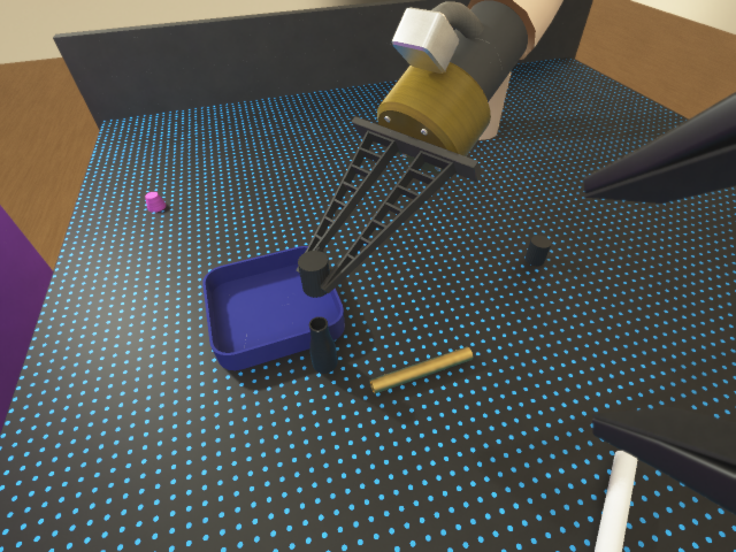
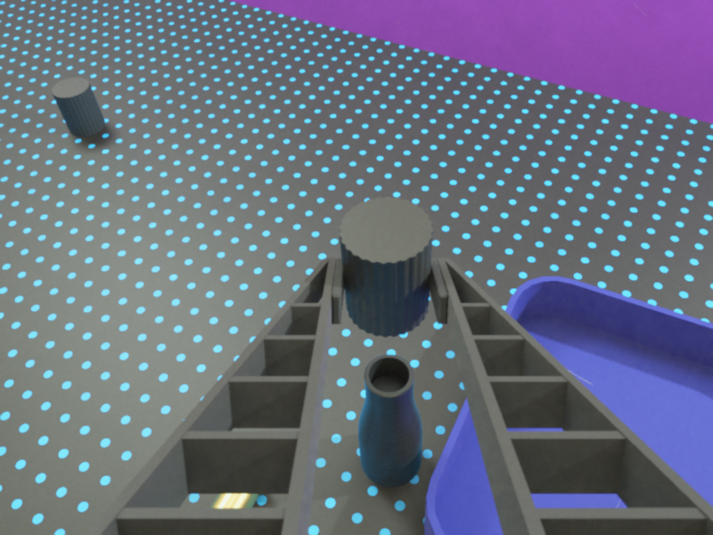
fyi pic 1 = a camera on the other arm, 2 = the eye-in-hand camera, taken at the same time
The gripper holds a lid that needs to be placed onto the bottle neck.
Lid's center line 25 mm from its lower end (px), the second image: (386,234)
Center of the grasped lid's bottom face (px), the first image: (317,287)
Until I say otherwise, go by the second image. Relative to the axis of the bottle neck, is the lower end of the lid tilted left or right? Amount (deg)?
0°
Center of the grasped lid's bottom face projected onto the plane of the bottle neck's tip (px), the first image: (322,320)
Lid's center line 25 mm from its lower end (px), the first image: (313,262)
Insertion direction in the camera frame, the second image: [0.04, 0.67, 0.74]
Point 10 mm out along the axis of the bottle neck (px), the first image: (317,315)
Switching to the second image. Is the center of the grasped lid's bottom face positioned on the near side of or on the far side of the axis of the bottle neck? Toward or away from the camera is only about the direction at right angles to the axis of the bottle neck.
Near side
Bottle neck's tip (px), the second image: (389,374)
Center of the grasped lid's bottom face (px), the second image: (387,303)
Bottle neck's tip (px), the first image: (318,323)
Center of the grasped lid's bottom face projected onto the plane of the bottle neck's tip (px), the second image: (389,386)
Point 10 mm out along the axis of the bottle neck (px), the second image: (388,356)
